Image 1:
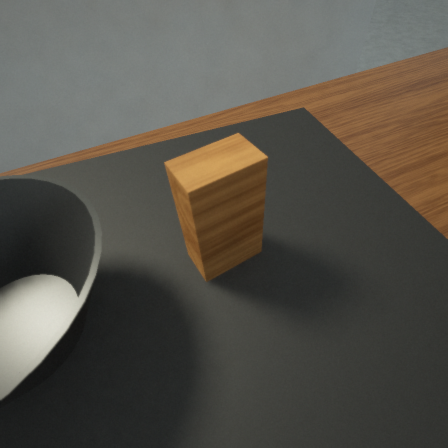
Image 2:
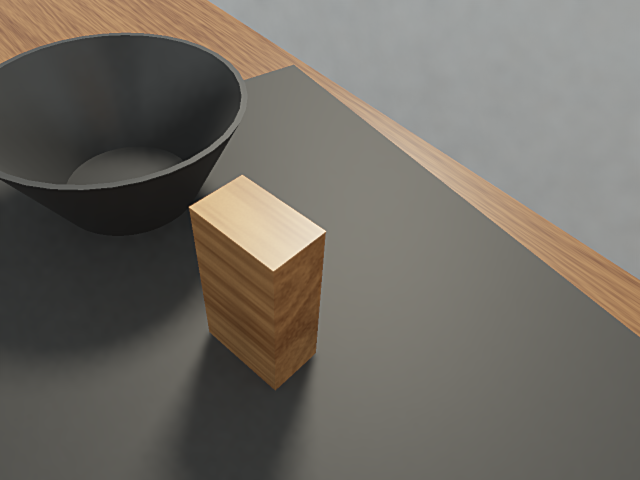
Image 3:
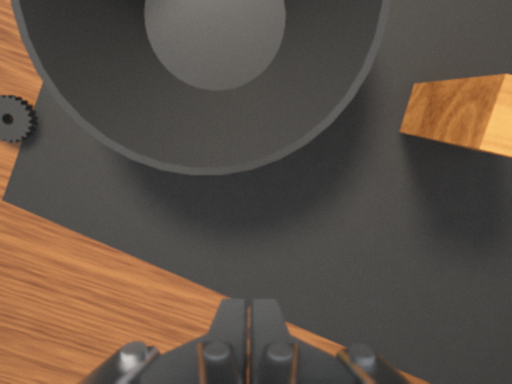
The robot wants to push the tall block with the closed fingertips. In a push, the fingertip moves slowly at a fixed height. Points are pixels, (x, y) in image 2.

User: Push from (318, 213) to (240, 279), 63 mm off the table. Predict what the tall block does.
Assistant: It starts to tip over.
